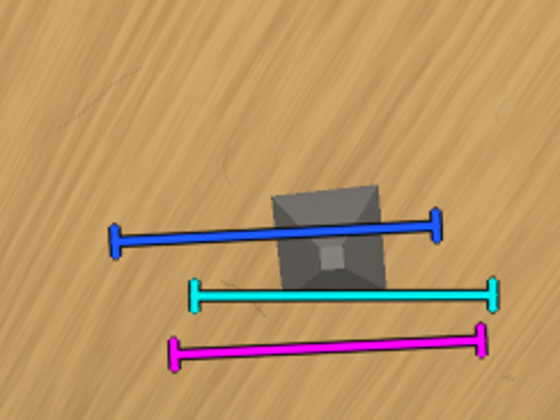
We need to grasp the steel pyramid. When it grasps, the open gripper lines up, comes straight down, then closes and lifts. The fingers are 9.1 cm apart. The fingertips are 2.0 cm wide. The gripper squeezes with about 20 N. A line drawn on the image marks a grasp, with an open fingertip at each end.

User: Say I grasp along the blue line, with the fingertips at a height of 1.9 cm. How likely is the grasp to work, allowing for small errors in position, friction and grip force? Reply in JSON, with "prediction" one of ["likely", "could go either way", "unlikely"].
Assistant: {"prediction": "likely"}
